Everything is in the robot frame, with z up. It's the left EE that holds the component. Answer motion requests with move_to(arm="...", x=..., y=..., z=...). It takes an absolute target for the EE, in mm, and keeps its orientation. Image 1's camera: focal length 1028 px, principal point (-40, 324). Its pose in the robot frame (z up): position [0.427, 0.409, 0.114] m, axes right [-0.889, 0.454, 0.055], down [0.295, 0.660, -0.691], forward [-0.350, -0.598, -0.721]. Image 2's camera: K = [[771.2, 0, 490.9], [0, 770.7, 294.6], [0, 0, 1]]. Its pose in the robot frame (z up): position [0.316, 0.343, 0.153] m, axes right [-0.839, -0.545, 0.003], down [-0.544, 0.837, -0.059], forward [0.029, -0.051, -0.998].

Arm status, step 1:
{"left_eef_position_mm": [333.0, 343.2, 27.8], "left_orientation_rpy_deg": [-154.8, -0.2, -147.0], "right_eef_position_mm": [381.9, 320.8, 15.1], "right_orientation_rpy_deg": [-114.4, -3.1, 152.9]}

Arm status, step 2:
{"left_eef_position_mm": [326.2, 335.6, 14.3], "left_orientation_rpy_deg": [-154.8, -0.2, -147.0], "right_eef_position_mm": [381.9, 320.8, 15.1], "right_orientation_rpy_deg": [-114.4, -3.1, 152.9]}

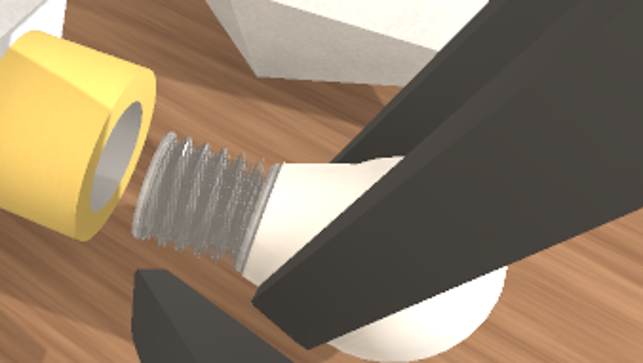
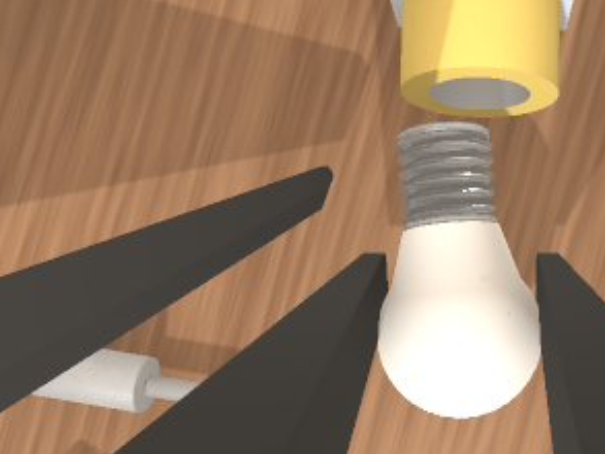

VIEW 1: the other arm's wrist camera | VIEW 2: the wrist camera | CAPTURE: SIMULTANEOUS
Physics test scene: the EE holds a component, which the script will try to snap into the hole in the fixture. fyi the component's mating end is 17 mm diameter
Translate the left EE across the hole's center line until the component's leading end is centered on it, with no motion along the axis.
move_to(arm="left", x=320.9, y=332.2, z=11.9)

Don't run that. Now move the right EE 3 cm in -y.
move_to(arm="right", x=381.9, y=290.8, z=15.1)
